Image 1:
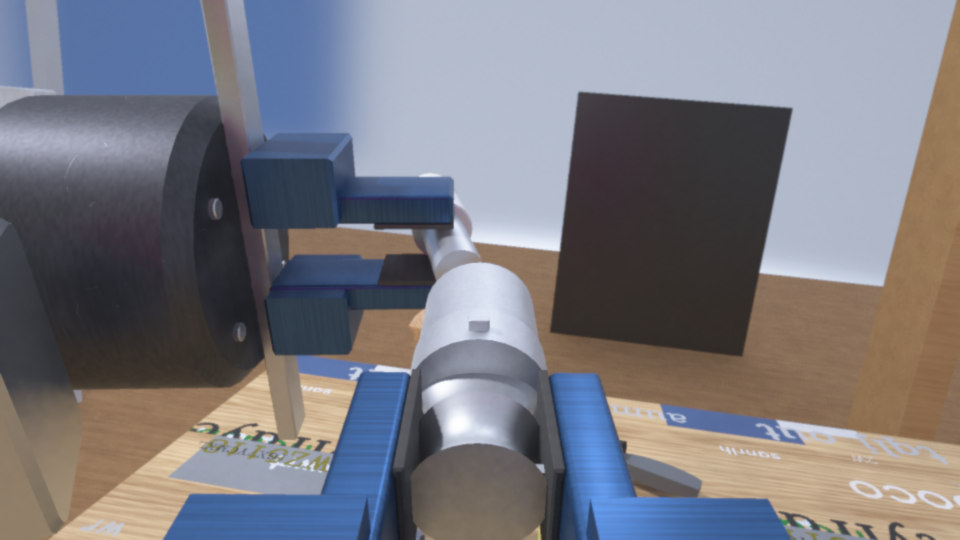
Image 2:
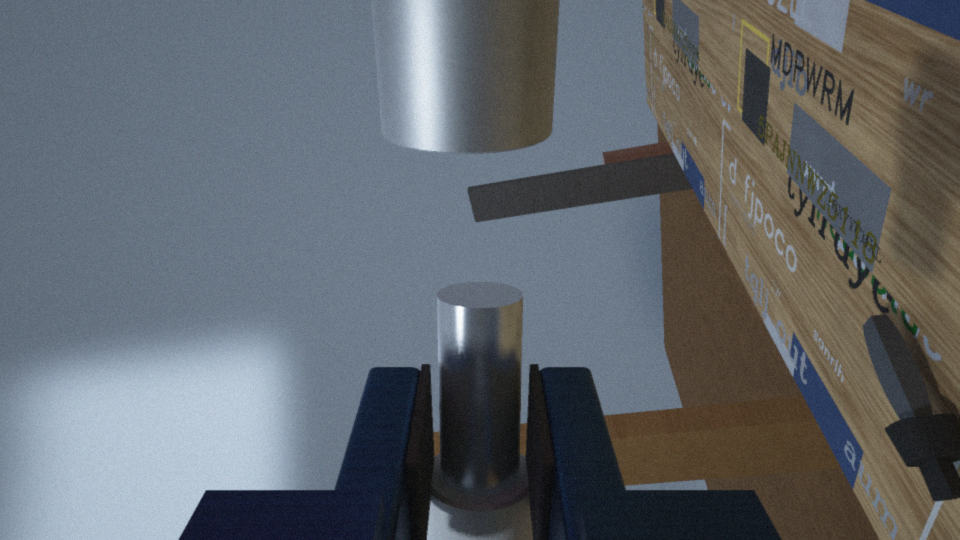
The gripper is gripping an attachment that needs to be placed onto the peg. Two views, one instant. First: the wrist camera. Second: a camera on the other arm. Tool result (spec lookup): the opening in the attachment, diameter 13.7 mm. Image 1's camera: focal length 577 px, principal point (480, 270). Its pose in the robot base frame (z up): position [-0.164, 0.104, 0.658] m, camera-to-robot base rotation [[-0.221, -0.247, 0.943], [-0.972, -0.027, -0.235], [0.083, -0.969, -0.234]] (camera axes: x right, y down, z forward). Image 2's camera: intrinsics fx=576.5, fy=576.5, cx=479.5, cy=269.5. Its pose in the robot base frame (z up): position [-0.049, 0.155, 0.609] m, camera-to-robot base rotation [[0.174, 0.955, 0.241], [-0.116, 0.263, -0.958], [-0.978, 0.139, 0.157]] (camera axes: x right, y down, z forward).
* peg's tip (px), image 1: (460, 273)
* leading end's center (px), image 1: (479, 310)
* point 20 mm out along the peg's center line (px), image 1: (475, 310)
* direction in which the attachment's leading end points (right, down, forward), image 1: [0.00, -0.42, 0.91]
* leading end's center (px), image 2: (467, 131)
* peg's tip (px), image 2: (479, 293)
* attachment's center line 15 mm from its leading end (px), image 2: (465, 10)
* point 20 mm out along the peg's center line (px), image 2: (479, 155)
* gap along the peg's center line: 23.3 mm
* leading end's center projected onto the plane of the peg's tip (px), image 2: (468, 293)
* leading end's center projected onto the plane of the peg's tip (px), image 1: (460, 266)
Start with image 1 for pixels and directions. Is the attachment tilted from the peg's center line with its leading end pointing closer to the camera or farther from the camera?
farther
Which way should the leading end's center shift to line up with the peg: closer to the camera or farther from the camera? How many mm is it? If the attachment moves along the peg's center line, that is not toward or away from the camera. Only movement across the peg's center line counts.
farther, 1.6 mm
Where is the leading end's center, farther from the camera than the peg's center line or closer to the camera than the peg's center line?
closer
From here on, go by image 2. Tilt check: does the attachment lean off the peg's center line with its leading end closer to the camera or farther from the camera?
farther
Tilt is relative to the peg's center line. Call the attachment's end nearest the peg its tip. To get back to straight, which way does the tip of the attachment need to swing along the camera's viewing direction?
Toward the camera
